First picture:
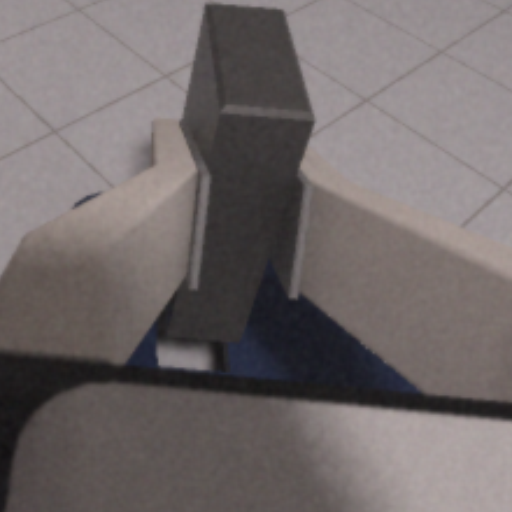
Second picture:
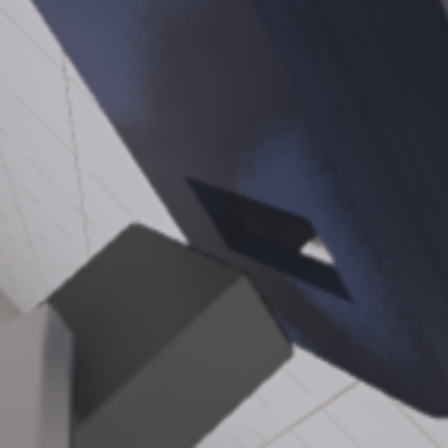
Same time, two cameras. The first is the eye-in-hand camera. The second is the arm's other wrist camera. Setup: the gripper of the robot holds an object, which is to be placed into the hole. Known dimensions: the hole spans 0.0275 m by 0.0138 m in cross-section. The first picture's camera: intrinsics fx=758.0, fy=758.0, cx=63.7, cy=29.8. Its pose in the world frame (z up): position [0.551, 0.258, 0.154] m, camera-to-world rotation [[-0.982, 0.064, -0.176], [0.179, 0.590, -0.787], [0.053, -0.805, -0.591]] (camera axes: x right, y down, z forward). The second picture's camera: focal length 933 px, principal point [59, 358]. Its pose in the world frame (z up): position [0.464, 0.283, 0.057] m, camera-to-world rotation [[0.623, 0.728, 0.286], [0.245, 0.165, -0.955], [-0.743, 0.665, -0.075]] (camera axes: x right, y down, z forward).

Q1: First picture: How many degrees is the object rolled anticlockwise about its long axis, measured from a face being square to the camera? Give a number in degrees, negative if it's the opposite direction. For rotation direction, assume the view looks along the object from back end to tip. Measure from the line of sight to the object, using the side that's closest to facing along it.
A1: 16
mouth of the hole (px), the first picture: [189, 305]
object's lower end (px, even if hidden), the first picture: [197, 279]

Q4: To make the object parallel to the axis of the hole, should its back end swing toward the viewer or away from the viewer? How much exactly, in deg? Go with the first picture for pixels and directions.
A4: 0°

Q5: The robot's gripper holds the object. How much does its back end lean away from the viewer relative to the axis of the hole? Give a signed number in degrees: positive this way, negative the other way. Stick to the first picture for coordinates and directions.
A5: 0
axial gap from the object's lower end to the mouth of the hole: 8.6 mm
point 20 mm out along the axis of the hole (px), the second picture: [147, 340]
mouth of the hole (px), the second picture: [263, 235]
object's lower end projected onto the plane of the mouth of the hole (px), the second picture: [262, 234]
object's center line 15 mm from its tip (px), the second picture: [124, 358]
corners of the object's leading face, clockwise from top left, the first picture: [165, 226], [220, 231], [233, 341], [170, 335]
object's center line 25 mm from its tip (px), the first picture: [219, 194]
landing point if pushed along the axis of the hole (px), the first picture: [190, 305]
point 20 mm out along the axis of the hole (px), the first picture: [205, 243]
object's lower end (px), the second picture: [212, 279]
